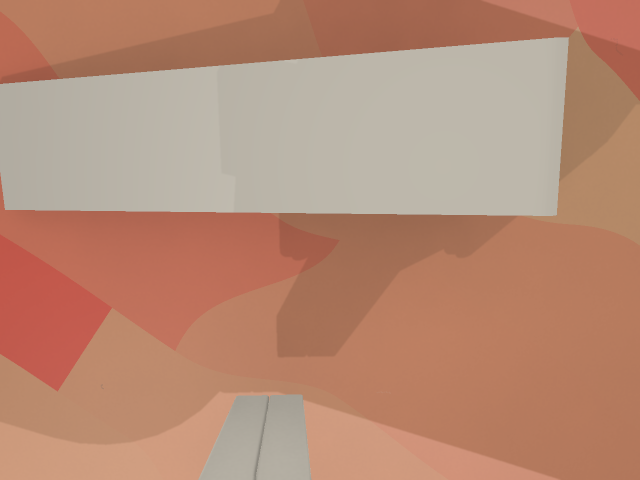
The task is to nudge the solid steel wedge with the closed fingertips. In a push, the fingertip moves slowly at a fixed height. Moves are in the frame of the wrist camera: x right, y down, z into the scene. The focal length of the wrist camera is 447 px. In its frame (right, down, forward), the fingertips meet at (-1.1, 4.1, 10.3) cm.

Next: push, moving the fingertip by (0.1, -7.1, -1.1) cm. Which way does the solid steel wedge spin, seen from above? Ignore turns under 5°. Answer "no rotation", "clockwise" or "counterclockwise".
clockwise

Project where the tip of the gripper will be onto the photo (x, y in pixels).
(266, 93)

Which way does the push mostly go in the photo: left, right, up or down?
up

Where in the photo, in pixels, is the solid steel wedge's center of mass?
(312, 141)
